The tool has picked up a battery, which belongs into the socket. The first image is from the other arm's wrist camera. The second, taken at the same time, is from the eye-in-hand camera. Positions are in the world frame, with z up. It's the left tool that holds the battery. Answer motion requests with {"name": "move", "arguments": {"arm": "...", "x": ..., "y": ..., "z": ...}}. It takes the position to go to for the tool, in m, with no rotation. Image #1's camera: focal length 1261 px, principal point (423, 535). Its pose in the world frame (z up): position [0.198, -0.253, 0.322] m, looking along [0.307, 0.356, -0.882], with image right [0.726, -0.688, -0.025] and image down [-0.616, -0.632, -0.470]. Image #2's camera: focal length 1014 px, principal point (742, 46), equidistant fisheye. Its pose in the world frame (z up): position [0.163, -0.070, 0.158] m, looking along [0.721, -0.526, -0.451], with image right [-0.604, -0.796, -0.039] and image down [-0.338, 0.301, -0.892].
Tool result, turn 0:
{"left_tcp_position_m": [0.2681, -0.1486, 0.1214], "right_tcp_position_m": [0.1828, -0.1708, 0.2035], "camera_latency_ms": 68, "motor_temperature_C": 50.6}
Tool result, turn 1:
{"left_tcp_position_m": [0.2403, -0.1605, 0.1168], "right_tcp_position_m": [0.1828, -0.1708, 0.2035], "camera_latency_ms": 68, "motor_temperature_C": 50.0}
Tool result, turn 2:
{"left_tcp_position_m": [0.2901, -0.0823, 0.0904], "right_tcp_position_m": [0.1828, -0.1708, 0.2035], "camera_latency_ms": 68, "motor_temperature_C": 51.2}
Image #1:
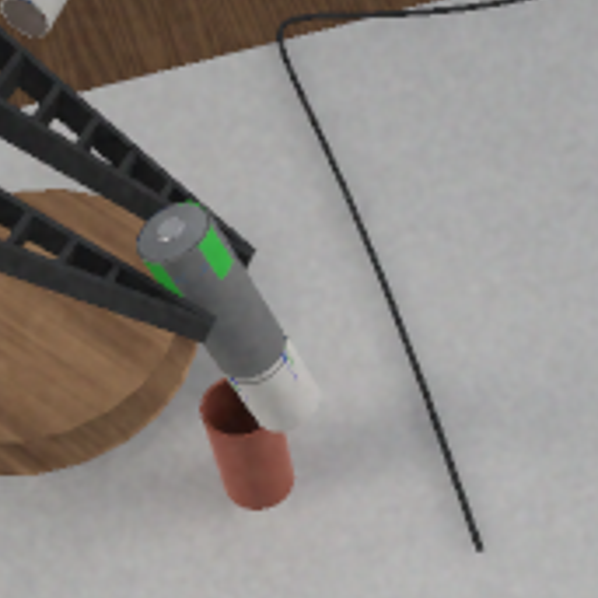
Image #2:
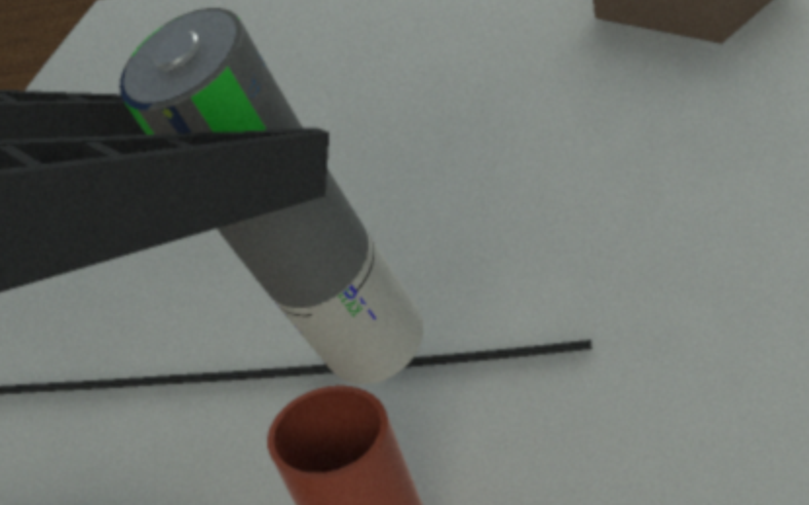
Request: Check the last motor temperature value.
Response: 51.2 C

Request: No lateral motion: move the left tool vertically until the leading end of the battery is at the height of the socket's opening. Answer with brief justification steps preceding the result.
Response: Now at [0.2901, -0.0823, 0.0904]
Move by [0.0000, 0.0000, -0.0084]
x: 0.2901 + 0.0000 = 0.2901
y: -0.0823 + 0.0000 = -0.0823
z: 0.0904 - 0.0084 = 0.0820
So: {"name": "move", "arguments": {"arm": "left", "x": 0.2901, "y": -0.0823, "z": 0.0820}}
